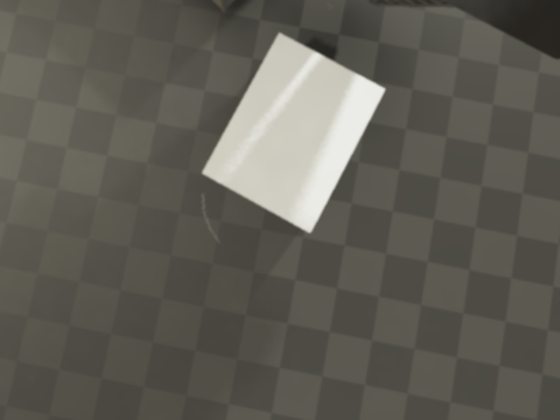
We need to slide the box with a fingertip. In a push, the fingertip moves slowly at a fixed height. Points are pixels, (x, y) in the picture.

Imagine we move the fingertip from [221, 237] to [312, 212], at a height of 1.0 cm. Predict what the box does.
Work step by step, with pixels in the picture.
In the picture, it goes mostly right.
The center of mass is at [292, 131].
The push's line passes below the center of mass.
Pushing right, below the center of mass, turns it counterclockwise.
Answer: It slides, and turns counterclockwise by about 20° (seen from above).
